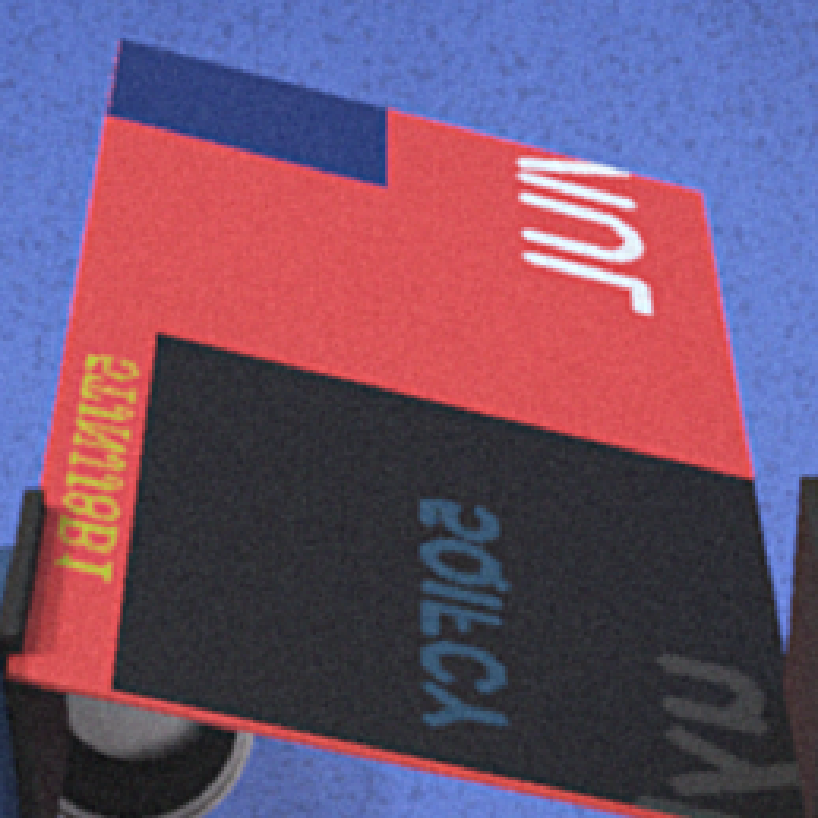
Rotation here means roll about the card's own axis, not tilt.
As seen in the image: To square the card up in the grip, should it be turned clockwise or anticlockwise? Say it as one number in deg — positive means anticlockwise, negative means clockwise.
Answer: +18
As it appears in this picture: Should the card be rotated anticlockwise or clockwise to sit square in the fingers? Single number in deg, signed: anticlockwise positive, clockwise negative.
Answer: +18
